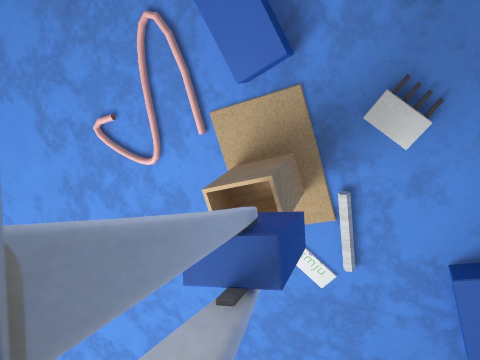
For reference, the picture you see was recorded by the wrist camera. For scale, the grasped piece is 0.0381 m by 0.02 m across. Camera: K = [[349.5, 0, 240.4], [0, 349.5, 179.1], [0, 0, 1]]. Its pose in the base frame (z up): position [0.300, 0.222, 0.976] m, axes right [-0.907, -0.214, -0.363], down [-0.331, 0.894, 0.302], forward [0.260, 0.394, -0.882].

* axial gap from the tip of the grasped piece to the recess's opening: 14.9 mm
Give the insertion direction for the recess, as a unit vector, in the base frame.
[0.00, 0.00, -1.00]
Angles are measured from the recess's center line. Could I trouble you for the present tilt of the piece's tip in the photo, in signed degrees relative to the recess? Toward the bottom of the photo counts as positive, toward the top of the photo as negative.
+17°
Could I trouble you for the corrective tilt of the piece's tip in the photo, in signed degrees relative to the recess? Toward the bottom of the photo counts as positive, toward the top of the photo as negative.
-17°
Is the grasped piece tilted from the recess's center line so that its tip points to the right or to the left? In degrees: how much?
left, 3 degrees
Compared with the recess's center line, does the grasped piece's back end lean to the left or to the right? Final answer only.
right
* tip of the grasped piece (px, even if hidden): (271, 229)
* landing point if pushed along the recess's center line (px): (278, 219)
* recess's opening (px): (242, 206)
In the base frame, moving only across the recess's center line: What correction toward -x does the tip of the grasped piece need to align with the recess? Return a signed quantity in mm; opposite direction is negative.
-23.7
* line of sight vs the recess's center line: 31 degrees
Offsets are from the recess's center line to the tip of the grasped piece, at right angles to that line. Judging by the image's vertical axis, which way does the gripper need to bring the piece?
Up
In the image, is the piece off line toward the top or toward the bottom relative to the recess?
Toward the bottom
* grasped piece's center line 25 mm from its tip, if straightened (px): (257, 251)
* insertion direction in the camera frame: [0.36, -0.30, 0.88]
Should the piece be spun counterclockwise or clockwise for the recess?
Counterclockwise
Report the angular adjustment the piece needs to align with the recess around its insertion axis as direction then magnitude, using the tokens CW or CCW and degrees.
CCW 9
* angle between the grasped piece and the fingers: 0 degrees
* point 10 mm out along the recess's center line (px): (236, 212)
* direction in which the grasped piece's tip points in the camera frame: [0.29, -0.02, 0.96]
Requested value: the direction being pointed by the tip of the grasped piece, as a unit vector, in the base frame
[-0.01, 0.30, -0.95]
